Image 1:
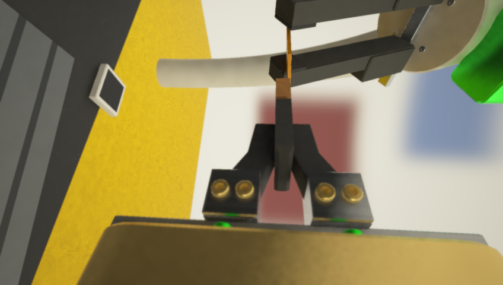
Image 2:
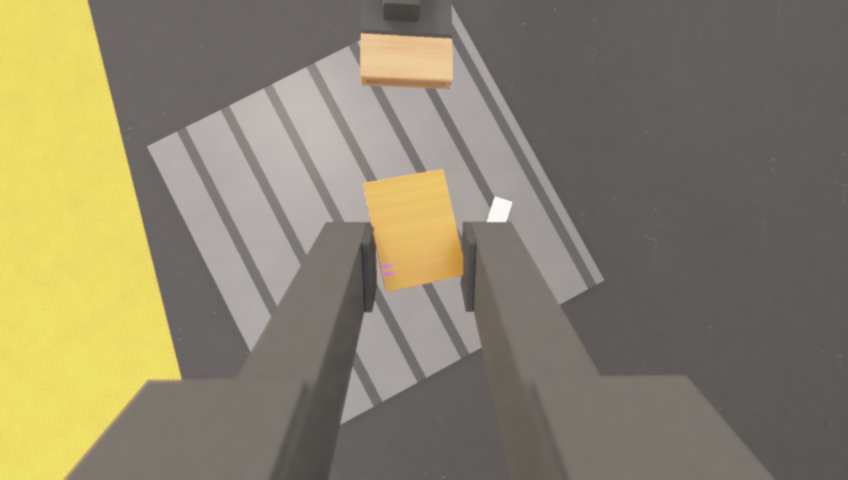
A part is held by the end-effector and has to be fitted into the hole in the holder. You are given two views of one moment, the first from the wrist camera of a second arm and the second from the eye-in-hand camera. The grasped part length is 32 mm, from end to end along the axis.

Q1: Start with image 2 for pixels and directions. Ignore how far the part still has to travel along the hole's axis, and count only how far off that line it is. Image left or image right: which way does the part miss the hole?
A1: Image left
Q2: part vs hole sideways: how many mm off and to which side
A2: 0.9 mm, left
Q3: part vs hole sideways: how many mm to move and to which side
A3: 0.9 mm, right
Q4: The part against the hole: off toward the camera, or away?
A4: toward the camera
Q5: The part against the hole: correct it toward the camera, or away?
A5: away
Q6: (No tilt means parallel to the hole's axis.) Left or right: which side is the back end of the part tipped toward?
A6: Right
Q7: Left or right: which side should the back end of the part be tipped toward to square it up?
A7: Left
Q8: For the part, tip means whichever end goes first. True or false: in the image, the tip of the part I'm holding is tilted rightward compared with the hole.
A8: False
